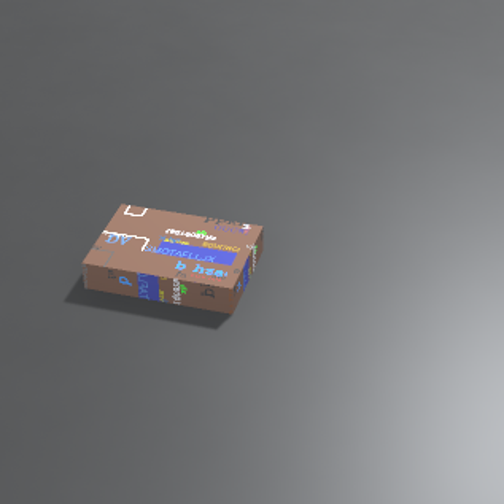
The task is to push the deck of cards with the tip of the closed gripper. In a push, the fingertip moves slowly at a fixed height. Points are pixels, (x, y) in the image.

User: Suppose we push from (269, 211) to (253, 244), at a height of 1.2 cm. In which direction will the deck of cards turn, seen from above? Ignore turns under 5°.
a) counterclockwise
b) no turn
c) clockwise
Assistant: c
